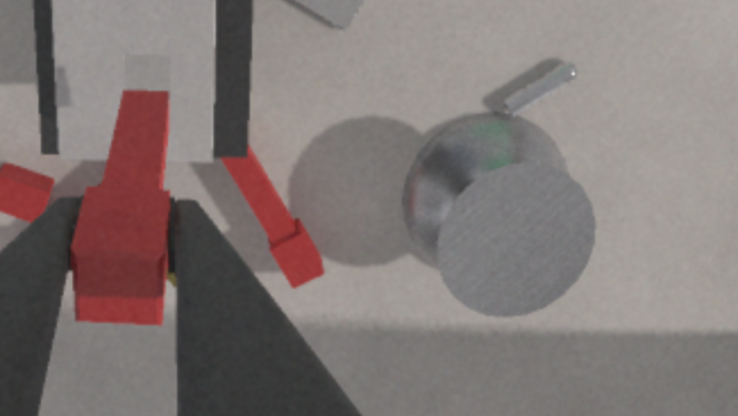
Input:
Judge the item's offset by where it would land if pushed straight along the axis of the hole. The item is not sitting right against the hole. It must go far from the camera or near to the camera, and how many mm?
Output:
Near to the camera, by 3 mm.
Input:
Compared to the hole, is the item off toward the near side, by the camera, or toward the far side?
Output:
Toward the far side, 3 mm.
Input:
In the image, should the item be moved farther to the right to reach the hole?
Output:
No
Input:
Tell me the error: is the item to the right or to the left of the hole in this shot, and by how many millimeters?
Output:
To the right, 2 millimeters
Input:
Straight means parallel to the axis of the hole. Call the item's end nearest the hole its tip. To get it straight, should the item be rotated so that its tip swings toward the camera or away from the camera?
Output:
Away from the camera
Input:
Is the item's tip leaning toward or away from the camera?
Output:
It's leaning toward the camera.
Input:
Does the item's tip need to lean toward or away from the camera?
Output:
It needs to lean away from the camera.
